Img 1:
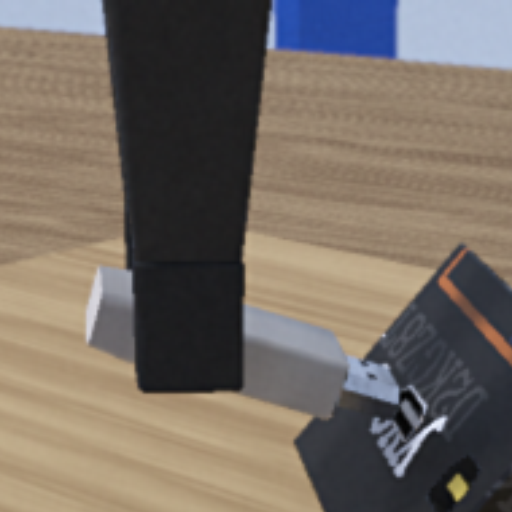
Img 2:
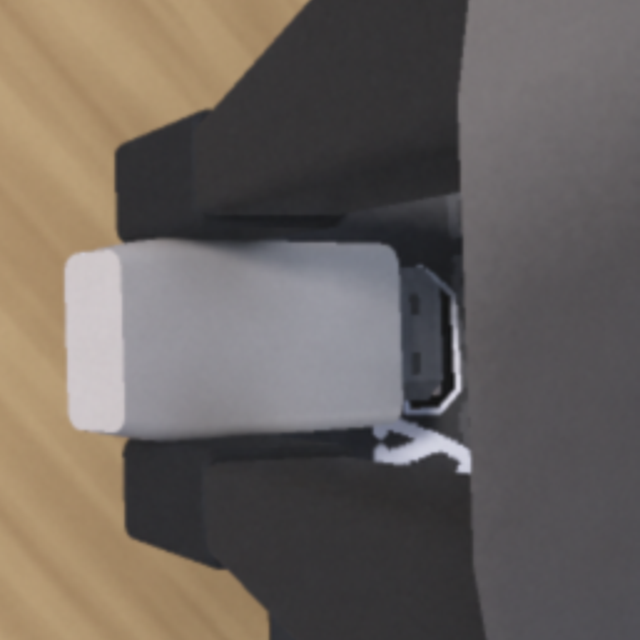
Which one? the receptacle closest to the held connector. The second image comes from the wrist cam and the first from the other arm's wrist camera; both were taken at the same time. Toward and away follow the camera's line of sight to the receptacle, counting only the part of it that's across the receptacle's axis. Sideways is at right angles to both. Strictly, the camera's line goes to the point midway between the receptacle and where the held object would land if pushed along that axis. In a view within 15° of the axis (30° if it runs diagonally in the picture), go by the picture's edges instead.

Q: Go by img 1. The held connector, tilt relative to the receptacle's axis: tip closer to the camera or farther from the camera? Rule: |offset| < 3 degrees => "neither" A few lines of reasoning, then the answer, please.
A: If it were straight, the held connector would be seen about 70° from end-on
It's seen about 74° from end-on
Its back end leans 74 - 70 = 4° farther from the camera, so its tip points closer to the camera
Answer: Closer
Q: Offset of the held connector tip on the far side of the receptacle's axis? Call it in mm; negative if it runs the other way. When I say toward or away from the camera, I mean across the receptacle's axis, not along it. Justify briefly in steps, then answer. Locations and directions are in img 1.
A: Img 1: tip at (389, 392), receptacle at (406, 410)
Img 2: tip at (423, 333), receptacle at (429, 343)
Let g be the gap along the axis, d the offset away from img 1's camera, and s the offset downward in img 1
s ≈ -0.6 mm
In img 1 it looks 3.7 mm out along the axis: 0.93 g + 0.36 d = 3.7
In img 2 it looks -1.1 mm across the axis (down is positive): -1.0 d + 0.08 s = -1.1
Solving: g = 3.6 mm, d = 1.1 mm
Answer: 1.1
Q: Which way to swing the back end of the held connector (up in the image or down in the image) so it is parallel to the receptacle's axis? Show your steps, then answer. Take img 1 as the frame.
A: Tip at (389, 392)
30 mm back along its center line: (194, 334)
If it were straight, that would be at (232, 262)
The difference has a component of 80.2 px down in the image
At about 7.21 px/mm, that's 80.2 / 7.21 = 11.1 mm
Its back end leans asin(11.1 / 30) = 22° that way, so its tip points up in the image
Answer: Up
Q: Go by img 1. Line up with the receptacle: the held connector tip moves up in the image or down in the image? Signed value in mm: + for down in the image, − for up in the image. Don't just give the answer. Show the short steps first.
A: Tip at (389, 392), receptacle at (406, 410)
Gap along the axis ≈ 3.5 mm
Pushed straight in, it lands at (406, 406)
Its miss has a component of 3.8 px up in the image
Scale that way ≈ 6.85 px/mm
Offset = 3.8 / 6.85 = 0.6 mm
Answer: 0.6
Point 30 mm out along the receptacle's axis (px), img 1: (250, 283)
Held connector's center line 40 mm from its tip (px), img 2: (133, 340)
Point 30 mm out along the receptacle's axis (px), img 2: (335, 349)
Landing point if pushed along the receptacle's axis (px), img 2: (433, 333)
